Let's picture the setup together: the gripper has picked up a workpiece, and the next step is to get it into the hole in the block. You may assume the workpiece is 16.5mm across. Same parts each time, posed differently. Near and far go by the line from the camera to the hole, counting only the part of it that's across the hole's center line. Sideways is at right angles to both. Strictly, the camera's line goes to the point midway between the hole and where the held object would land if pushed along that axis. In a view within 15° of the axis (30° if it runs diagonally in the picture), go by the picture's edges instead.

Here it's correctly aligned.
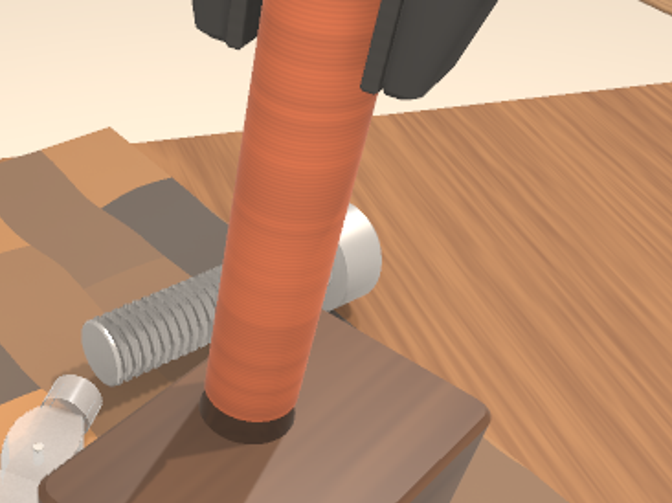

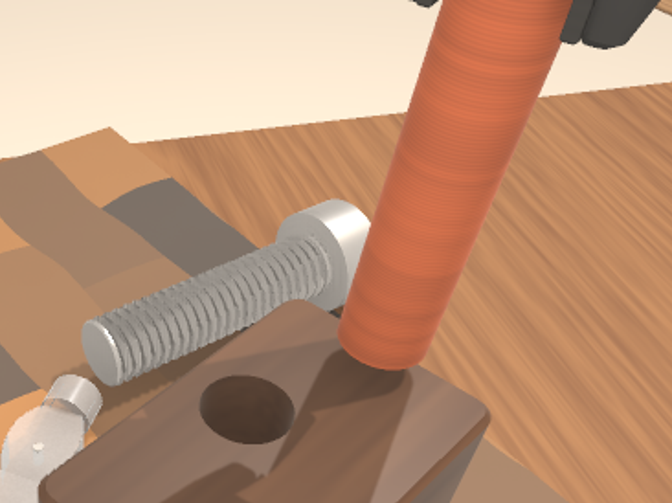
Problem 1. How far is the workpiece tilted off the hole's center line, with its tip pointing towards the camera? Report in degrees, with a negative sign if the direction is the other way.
-1.1
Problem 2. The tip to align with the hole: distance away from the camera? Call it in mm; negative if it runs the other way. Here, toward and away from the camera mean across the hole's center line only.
-19.9
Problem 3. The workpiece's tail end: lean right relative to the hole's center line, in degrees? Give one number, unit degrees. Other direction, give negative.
1.4
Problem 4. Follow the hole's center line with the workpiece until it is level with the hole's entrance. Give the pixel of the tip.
[373, 363]
